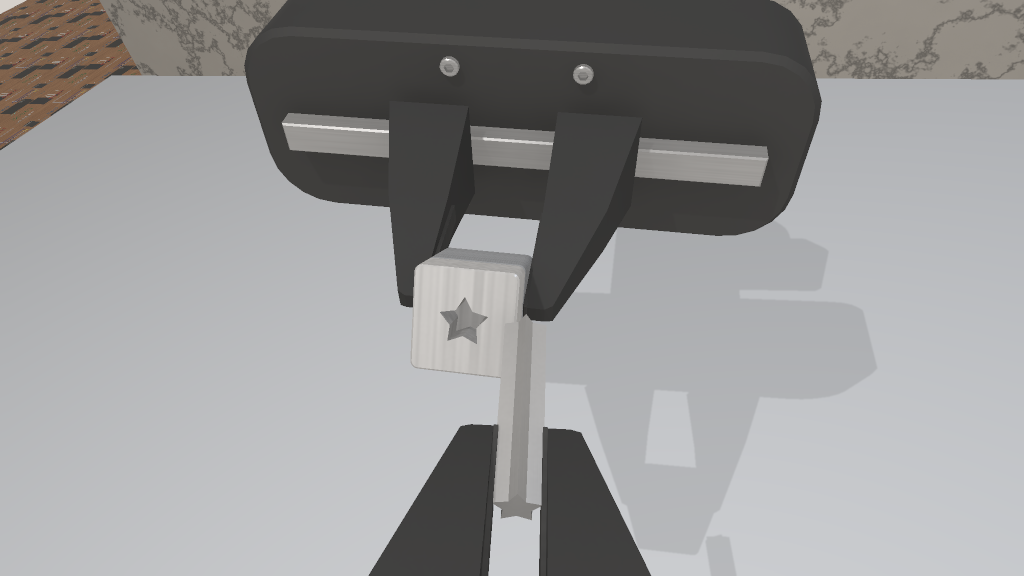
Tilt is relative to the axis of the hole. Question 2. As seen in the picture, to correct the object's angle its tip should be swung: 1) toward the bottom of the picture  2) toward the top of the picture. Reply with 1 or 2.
1

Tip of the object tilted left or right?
Left

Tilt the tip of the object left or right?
Right

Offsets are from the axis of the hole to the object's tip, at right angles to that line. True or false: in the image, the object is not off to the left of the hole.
True

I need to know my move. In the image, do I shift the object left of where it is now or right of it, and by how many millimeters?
Left of it, 12.9 mm

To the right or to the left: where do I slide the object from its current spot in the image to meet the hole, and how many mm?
To the left, 12.9 mm
